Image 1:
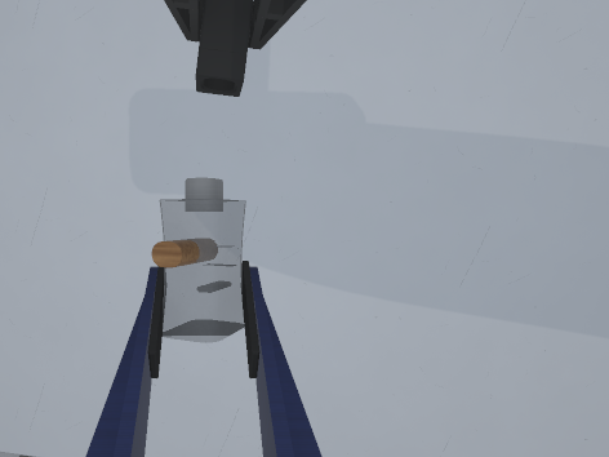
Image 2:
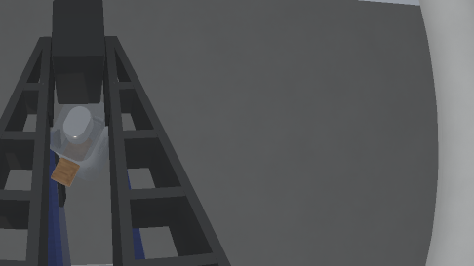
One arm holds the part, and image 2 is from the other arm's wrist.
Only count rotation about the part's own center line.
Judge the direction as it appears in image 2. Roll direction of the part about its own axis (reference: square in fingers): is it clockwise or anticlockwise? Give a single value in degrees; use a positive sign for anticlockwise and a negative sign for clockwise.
-27
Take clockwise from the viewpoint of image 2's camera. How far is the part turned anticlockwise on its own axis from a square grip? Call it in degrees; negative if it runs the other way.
-27
